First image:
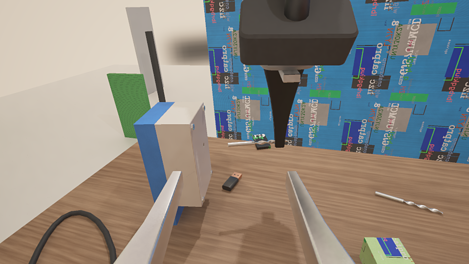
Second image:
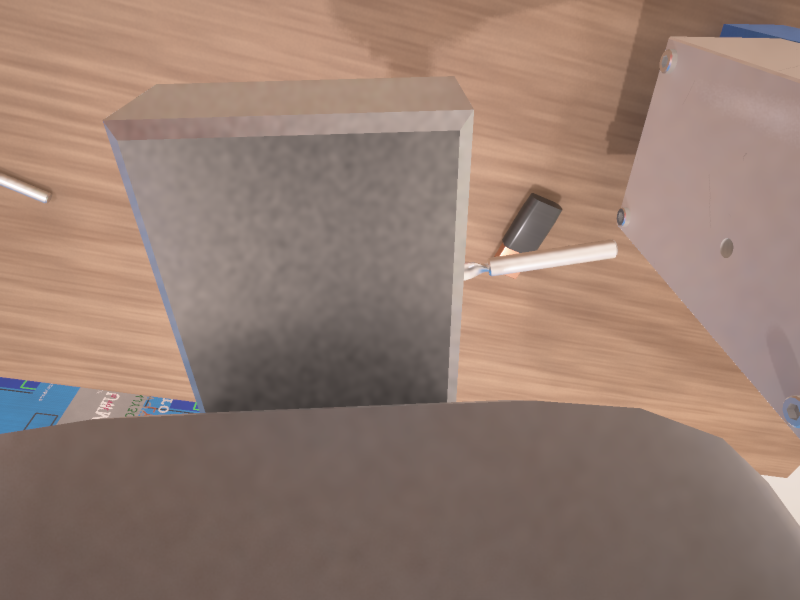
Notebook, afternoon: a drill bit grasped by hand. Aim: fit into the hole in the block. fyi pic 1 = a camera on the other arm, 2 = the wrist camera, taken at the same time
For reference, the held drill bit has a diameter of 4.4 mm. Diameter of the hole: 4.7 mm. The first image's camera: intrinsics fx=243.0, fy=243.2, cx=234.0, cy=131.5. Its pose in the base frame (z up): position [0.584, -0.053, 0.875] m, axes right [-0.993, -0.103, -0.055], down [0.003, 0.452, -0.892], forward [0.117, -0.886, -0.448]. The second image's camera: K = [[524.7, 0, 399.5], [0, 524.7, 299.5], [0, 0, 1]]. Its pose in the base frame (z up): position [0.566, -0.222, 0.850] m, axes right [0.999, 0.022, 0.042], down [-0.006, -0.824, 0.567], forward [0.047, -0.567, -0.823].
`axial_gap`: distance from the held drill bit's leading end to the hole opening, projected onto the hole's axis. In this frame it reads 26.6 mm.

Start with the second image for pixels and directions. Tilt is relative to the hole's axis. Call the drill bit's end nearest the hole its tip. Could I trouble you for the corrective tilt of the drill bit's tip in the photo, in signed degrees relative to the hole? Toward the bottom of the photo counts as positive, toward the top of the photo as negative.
+9°
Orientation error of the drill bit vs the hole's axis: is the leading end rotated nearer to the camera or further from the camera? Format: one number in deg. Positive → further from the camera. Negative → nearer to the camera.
-6
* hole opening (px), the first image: (203, 144)
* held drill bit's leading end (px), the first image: (227, 144)
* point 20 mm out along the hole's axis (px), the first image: (221, 144)
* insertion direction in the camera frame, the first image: [-0.99, 0.00, 0.12]
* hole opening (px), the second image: (726, 248)
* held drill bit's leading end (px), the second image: (615, 248)
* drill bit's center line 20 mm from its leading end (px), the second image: (528, 261)
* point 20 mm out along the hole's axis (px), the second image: (642, 248)
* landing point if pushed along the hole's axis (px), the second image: (726, 248)
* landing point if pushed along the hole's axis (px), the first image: (203, 144)
